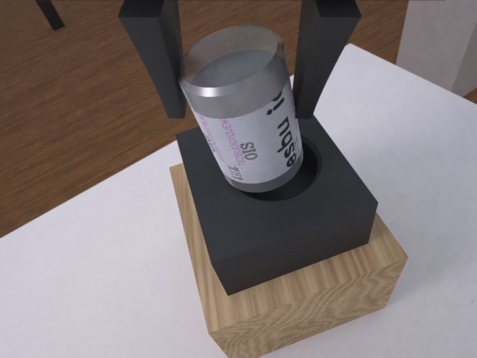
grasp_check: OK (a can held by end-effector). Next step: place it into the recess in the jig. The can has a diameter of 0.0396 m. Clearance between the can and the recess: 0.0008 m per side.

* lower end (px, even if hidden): (262, 160)
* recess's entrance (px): (274, 163)
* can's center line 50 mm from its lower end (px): (234, 76)
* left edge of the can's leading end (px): (227, 168)
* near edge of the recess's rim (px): (280, 197)
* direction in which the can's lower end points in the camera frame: [0.26, 0.59, 0.76]
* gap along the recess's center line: 1.9 mm
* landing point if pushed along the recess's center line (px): (262, 163)

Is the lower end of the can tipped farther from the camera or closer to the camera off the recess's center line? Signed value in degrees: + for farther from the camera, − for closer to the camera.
+1

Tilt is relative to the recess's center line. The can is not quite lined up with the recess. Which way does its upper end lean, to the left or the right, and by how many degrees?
To the left, 6°

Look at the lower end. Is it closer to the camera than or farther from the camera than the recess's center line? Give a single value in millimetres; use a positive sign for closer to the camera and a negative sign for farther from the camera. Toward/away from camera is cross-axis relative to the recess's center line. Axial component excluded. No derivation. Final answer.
-0.9

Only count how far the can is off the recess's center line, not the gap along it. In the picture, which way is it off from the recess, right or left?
left

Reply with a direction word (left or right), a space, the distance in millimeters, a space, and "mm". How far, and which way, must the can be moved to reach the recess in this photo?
right 5.5 mm
